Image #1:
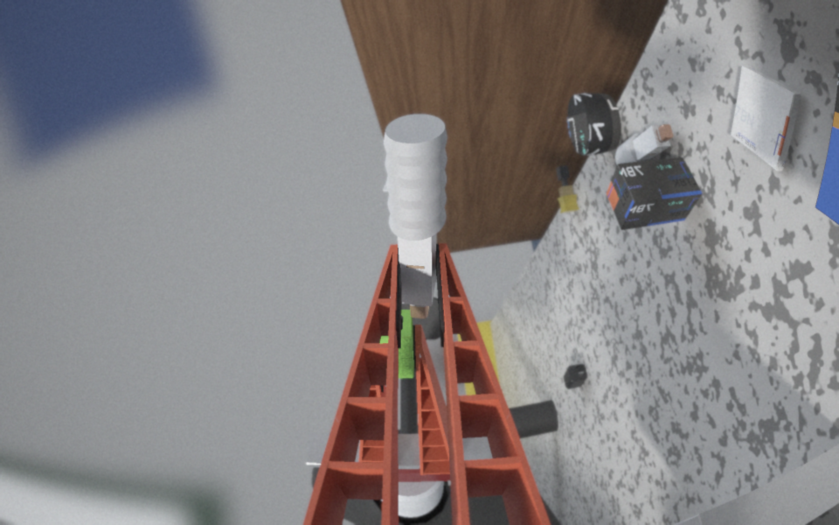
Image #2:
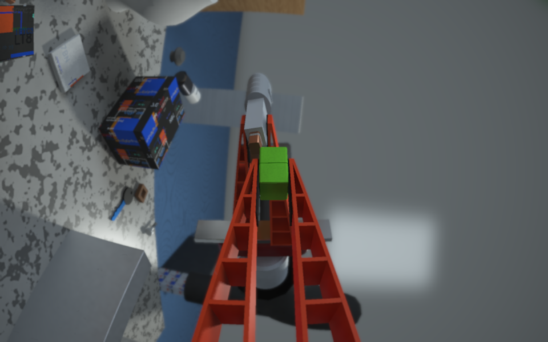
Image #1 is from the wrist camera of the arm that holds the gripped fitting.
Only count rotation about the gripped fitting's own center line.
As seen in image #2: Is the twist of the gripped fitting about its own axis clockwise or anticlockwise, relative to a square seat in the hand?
anticlockwise
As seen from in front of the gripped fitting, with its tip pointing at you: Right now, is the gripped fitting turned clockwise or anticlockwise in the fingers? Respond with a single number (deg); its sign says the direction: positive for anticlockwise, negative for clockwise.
9
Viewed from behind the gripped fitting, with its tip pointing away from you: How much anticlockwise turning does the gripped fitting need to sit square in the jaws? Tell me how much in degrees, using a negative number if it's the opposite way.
9
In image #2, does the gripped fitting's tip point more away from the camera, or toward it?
toward
